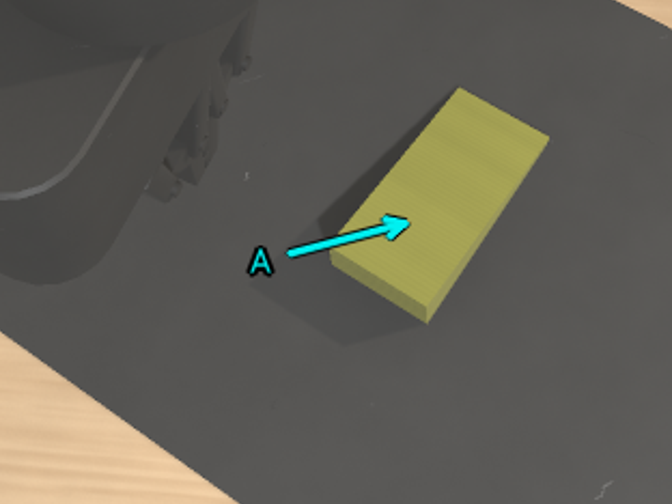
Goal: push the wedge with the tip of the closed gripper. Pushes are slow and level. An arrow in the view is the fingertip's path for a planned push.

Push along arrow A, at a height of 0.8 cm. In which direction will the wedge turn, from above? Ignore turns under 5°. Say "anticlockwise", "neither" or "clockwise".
anticlockwise
